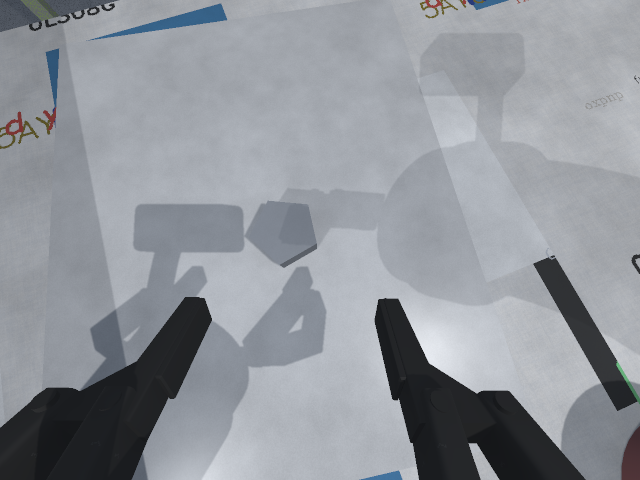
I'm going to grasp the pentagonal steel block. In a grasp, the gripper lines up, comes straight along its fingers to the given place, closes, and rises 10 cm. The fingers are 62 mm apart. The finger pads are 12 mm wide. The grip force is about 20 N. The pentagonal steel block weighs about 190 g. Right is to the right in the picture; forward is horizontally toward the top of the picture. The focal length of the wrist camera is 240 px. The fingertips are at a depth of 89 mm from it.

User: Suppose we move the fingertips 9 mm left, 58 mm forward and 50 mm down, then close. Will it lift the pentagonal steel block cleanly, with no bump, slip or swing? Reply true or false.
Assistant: false

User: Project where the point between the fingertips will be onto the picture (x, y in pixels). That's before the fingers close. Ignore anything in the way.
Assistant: (288, 208)

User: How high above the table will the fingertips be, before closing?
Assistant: 26 mm
